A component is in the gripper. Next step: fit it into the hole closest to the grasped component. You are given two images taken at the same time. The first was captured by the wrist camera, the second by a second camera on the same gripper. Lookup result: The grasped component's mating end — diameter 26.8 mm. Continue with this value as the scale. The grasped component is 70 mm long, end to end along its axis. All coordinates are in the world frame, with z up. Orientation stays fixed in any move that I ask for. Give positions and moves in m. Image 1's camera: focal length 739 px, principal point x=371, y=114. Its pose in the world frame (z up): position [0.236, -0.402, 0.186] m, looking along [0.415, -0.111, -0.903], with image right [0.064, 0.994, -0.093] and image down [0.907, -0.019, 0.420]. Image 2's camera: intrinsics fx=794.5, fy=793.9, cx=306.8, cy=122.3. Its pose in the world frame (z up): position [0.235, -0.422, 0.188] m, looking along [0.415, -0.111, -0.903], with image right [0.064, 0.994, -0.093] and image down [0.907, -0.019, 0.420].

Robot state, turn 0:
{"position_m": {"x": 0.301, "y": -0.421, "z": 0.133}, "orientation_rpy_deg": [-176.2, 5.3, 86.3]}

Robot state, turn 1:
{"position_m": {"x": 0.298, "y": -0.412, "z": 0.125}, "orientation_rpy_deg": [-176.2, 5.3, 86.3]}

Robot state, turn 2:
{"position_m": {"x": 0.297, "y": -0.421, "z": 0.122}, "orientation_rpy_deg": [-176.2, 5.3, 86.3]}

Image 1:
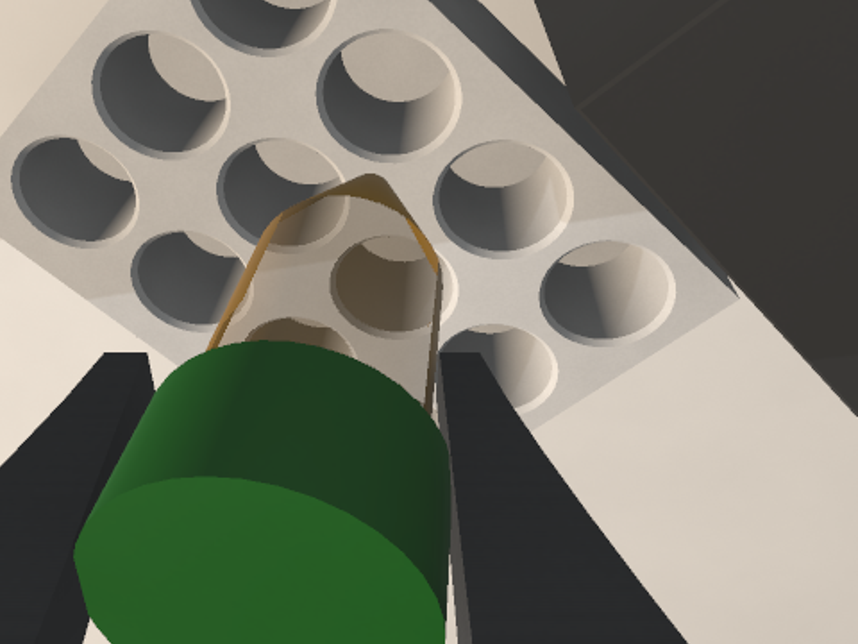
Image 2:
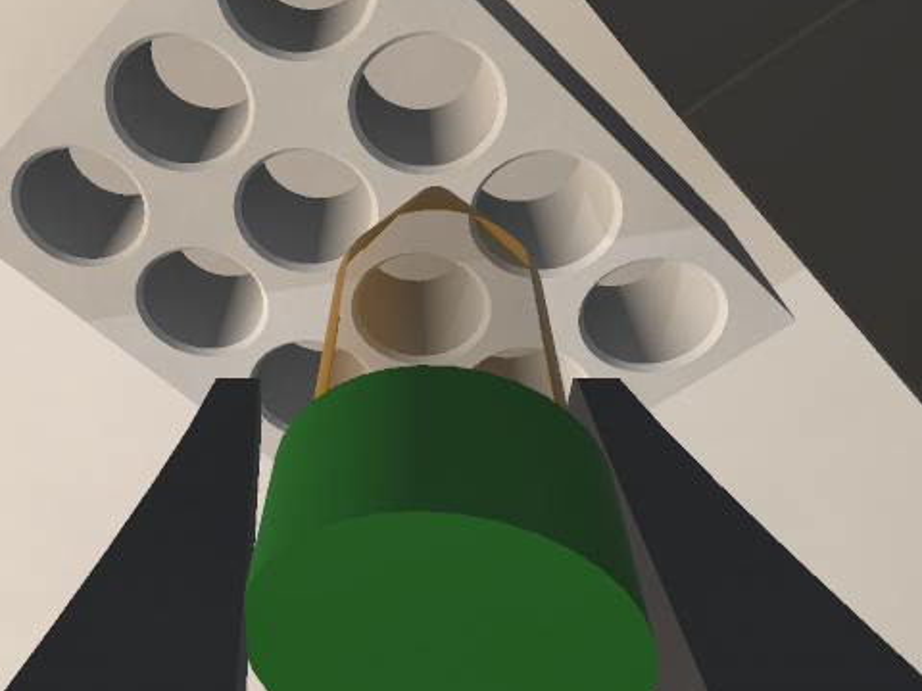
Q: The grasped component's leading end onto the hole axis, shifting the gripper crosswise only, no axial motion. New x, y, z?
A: {"x": 0.297, "y": -0.421, "z": 0.122}
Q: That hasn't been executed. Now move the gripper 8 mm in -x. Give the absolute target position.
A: {"x": 0.289, "y": -0.421, "z": 0.122}
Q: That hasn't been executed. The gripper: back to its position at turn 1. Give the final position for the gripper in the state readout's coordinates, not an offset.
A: {"x": 0.298, "y": -0.412, "z": 0.125}
